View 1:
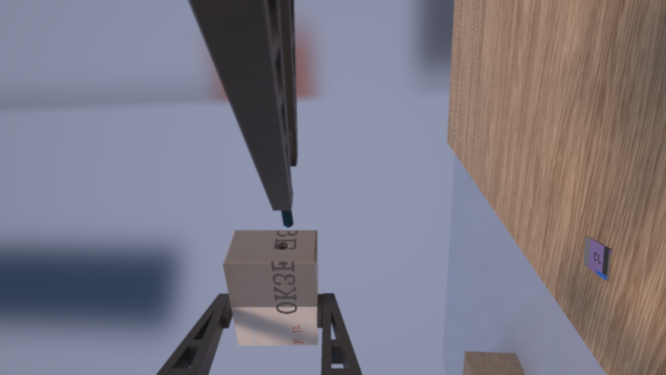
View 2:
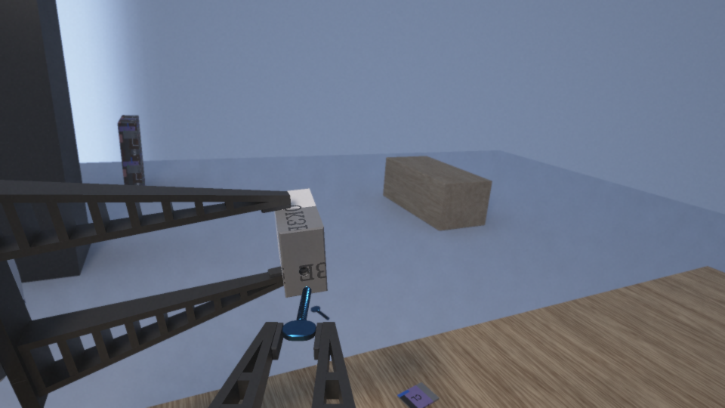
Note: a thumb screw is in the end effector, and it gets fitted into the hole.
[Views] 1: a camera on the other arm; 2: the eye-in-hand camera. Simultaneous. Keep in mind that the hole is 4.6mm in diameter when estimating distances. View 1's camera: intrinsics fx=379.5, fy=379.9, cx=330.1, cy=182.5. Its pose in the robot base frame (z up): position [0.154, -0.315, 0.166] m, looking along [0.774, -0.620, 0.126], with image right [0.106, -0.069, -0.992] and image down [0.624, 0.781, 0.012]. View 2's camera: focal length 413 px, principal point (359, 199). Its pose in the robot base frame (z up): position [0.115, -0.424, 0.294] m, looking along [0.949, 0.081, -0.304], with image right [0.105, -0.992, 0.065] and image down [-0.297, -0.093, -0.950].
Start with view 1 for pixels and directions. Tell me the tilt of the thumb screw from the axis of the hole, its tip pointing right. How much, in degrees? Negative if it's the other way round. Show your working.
Tip at (288, 223)
10 mm back along its center line: (285, 206)
If it were straight, that would be at (286, 201)
The difference has a component of 1.7 px left
At about 2.8 px/mm, that's 1.7 / 2.8 = 0.6 mm
Its rear end leans asin(0.6 / 10) = 3° that way, so its tip points right
Final answer: 3

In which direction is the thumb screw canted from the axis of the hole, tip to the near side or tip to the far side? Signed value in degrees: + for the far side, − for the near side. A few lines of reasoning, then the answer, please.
If it were straight, the thumb screw would be seen about 53° from end-on
It's seen about 40° from end-on
Its rear end leans 53 - 40 = 13° to the near side, so its tip points to the far side
Final answer: 13

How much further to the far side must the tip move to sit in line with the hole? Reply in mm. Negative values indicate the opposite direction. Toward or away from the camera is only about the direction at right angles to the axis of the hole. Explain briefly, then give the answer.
View 1: tip at (288, 223), hole at (282, 245)
View 2: tip at (307, 290), hole at (304, 271)
Let g be the gap along the axis, d the offset away from view 1's camera, and s the offset to the right in view 1
s ≈ 2.7 mm
In view 1 it looks 7.8 mm out along the axis: 0.77 g + 0.64 d - 0.01 s = 7.8
In view 2 it looks -0.5 mm across the axis (right is positive): 1.0 d + 0.03 s = -0.5
Solving: g = 10.6 mm, d = -0.6 mm
Final answer: 0.6

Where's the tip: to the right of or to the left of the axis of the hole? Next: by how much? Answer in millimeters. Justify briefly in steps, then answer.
Tip at (288, 223), hole at (282, 245)
Gap along the axis ≈ 10.7 mm
Pushed straight in, it lands at (290, 245)
Its miss has a component of 7.0 px right
Scale that way ≈ 2.58 px/mm
Offset = 7.0 / 2.58 = 2.7 mm
Final answer: Right, 2.7 mm
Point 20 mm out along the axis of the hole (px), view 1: (279, 203)
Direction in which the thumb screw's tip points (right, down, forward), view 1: [0.02, 0.71, 0.71]
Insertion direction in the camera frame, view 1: [0.00, 0.86, 0.51]
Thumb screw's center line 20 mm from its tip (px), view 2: (301, 319)
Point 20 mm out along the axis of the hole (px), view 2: (310, 297)
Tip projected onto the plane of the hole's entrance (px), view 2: (304, 276)
